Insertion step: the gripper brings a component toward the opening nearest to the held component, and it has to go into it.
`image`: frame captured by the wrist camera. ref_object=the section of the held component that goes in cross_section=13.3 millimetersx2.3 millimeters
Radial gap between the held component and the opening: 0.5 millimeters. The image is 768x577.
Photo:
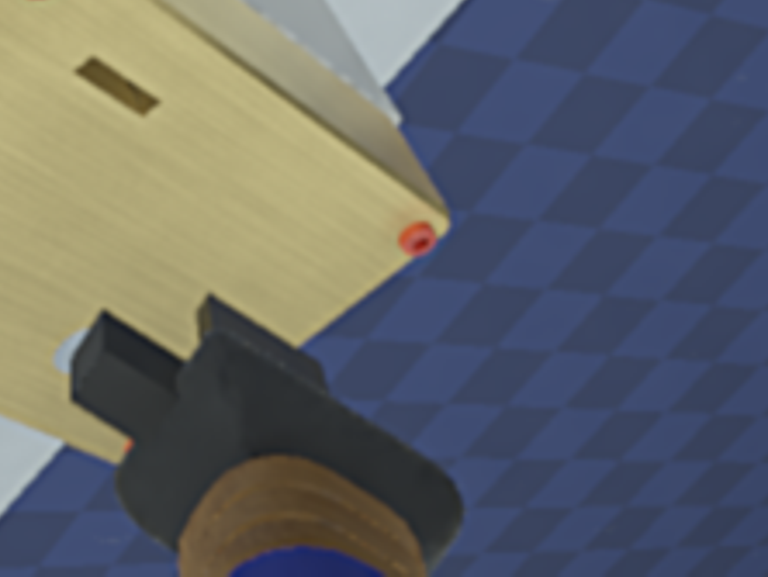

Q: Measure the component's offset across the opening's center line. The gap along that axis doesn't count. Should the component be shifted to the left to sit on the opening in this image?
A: Yes

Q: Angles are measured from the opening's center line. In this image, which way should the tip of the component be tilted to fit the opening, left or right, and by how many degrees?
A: Left, 9 degrees

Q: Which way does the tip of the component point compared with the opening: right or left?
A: Right

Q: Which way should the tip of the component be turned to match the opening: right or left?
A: Left

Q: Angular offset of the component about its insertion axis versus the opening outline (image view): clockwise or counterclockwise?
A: counterclockwise

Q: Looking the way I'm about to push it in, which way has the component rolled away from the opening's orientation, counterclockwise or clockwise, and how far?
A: Counterclockwise, 16°.

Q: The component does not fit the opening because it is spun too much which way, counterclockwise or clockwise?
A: counterclockwise

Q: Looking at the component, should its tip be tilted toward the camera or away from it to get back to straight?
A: toward

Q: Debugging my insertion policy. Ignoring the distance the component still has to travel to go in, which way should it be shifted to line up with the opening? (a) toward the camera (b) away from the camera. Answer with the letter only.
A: a

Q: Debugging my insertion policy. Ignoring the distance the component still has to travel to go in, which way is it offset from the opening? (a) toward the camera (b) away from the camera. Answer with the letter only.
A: b
